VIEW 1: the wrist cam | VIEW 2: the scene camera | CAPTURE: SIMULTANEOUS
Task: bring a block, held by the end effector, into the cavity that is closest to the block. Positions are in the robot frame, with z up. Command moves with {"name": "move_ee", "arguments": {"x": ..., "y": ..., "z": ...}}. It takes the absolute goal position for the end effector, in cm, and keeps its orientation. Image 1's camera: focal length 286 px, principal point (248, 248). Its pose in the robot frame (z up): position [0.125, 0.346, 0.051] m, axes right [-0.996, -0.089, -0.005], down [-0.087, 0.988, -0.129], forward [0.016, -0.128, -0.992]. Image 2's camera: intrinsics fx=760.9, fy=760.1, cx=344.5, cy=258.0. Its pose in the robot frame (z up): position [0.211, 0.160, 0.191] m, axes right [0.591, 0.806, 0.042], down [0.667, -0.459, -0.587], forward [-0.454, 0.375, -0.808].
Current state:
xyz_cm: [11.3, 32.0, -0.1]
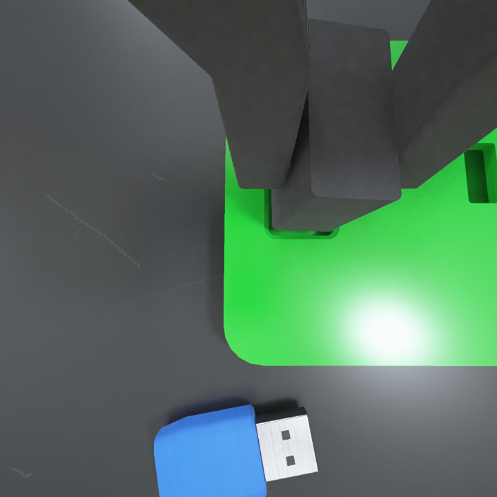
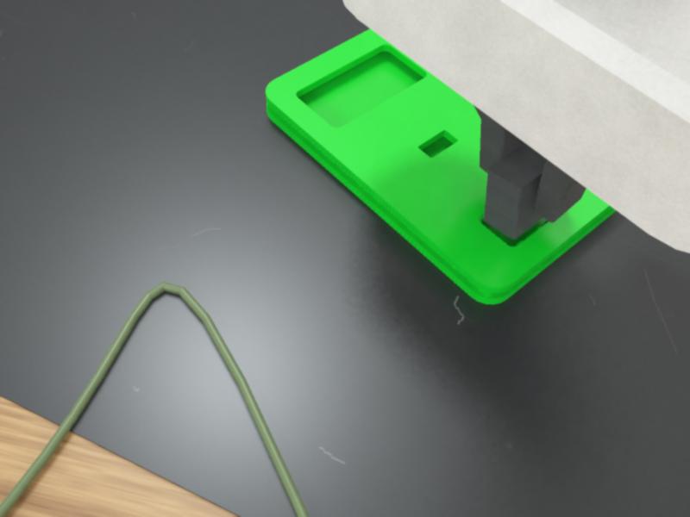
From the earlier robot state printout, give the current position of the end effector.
[11.3, 32.0, -0.1]
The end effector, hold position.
{"name": "move_ee", "arguments": {"x": 11.3, "y": 32.0, "z": -0.1}}
